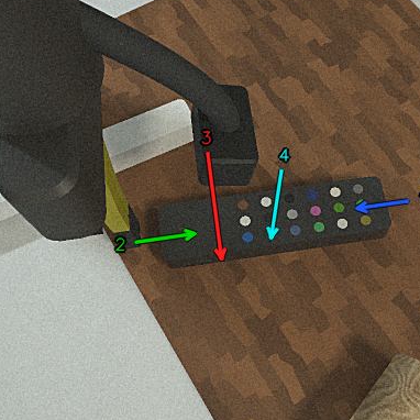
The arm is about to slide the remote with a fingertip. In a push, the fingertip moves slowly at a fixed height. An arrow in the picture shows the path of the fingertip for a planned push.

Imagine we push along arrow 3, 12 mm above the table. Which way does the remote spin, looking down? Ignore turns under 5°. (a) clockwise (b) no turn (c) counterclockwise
c
